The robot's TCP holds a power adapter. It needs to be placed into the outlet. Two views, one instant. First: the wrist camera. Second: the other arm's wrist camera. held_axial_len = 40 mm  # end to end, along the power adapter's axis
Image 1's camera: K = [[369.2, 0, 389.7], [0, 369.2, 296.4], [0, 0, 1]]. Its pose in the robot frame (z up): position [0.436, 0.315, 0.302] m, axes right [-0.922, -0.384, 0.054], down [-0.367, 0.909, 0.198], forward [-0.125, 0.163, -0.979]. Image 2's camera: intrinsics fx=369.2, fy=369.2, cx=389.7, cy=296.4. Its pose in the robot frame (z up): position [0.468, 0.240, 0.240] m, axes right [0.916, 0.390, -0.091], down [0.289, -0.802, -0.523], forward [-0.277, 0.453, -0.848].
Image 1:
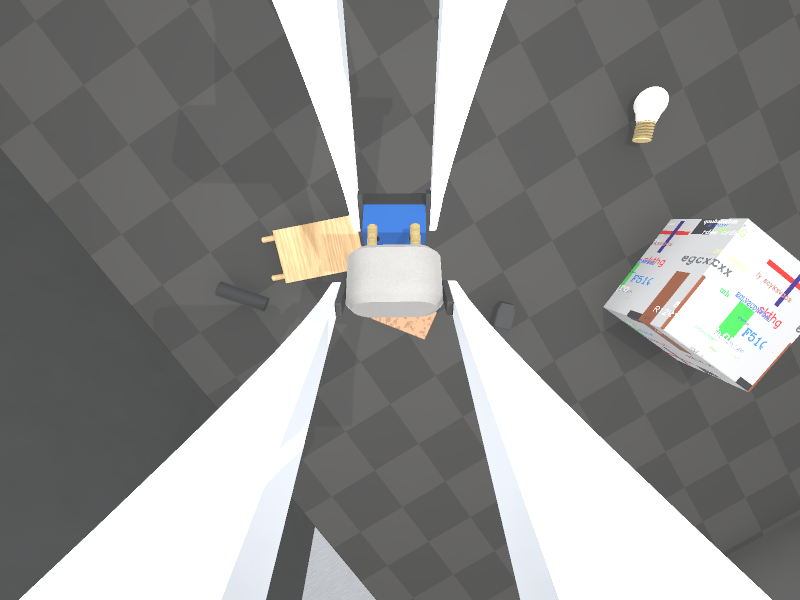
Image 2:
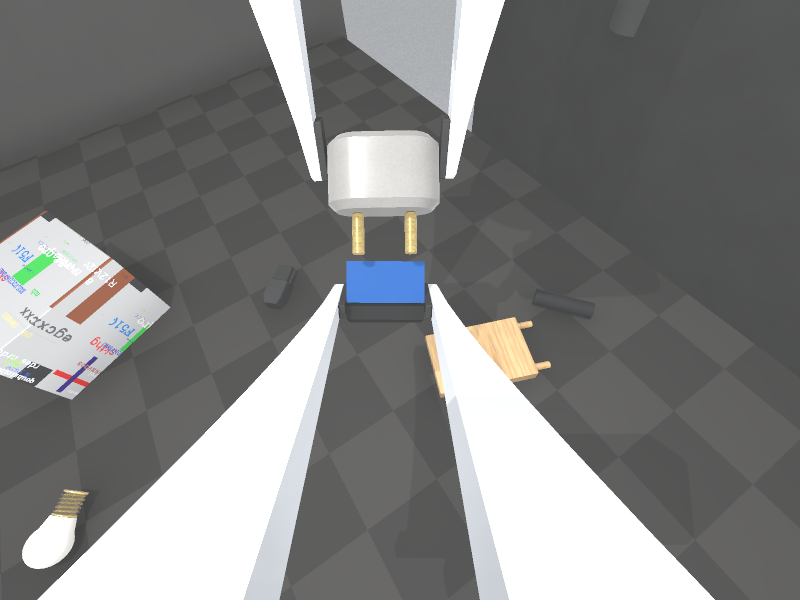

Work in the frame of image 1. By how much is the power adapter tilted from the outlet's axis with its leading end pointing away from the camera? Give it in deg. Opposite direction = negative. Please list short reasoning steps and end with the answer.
If it were straight, the power adapter would be seen about 55° from end-on
It's seen about 56° from end-on
Its rear end leans 56 - 55 = 1° away from the camera, so its leading end points towards the camera
=> -1
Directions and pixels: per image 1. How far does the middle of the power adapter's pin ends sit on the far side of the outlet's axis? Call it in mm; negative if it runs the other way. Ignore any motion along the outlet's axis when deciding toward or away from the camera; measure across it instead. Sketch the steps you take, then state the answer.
Image 1: leading end at [393, 225], outlet at [394, 238]
Image 2: leading end at [384, 254], outlet at [385, 261]
Let g be the gap along the axis, d the offset away from image 1's camera, and s the offset to the right in image 1
s ≈ -0.4 mm
In image 1 it looks -5.9 mm out along the axis: 0.84 g + 0.54 d = -5.9
In image 2 it looks 2.6 mm out along the axis: 1.0 g - 0.03 d = 2.6
Solving: g = 2.2 mm, d = -14.3 mm
=> -14.3
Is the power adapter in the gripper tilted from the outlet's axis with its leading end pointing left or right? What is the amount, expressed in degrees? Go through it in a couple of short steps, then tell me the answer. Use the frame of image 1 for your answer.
Leading end at [393, 225]
30 mm back along its center line: [394, 286]
If it were straight, that would be at [392, 285]
The difference has a component of 1.6 px right
At about 2.41 px/mm, that's 1.6 / 2.41 = 0.7 mm
Its rear end leans asin(0.7 / 30) = 1° that way, so its leading end points left
=> left, 1°
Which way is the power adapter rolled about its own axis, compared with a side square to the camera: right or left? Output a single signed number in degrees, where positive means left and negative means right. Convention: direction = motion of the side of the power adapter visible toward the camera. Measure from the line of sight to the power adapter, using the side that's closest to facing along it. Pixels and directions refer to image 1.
1
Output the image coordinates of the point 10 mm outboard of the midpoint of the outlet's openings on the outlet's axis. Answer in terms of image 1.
[393, 256]
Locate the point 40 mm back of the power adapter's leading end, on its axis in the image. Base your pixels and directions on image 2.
[382, 141]
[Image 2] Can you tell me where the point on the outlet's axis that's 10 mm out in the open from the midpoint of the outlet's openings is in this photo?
[385, 236]
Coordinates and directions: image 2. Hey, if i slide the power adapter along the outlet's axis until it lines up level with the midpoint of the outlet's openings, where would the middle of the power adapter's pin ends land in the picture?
[384, 260]
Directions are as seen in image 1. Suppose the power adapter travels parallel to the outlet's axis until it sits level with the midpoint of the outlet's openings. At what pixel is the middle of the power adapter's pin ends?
[393, 221]
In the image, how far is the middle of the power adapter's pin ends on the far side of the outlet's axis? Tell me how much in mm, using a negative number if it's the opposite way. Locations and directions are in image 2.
-14.3
